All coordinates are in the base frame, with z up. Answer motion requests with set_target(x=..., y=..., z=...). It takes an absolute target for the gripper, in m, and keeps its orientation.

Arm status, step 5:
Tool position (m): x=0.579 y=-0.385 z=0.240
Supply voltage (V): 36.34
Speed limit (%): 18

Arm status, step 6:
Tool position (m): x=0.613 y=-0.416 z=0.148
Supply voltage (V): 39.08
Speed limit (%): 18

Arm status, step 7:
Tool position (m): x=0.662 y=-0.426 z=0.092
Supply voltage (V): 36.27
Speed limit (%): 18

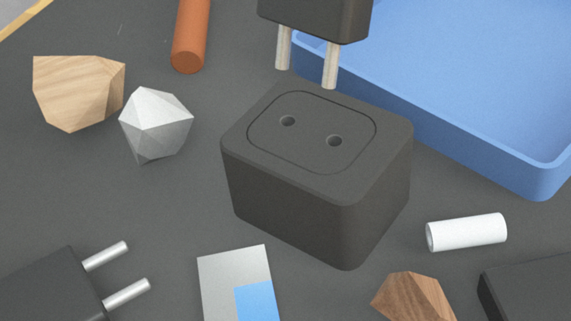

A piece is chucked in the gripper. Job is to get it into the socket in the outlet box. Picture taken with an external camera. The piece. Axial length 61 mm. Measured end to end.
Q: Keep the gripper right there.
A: set_target(x=0.662, y=-0.426, z=0.092)
